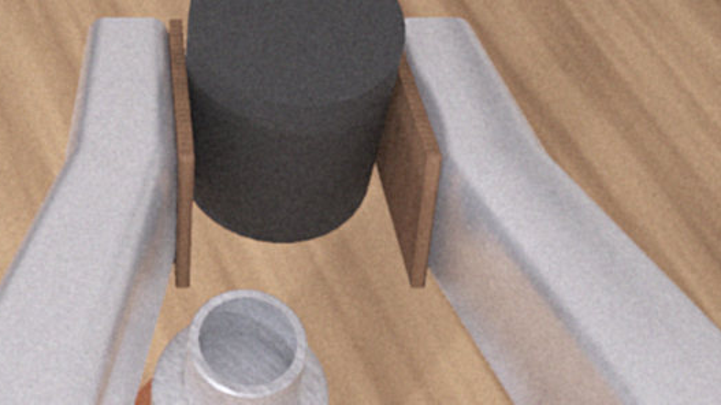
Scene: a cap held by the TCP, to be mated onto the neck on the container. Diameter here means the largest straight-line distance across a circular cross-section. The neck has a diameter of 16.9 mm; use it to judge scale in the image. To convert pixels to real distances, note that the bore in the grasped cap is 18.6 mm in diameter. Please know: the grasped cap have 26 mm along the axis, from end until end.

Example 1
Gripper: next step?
It's lined up and straight, so slide it straight on.
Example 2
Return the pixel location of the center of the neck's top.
(247, 340)
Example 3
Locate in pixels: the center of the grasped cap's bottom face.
(274, 162)
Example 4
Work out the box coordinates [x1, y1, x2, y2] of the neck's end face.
[187, 288, 307, 395]
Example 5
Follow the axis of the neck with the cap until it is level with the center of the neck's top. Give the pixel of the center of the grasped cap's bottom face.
(247, 342)
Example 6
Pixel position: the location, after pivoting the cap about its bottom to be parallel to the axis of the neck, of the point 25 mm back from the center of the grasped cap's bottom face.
(295, 22)
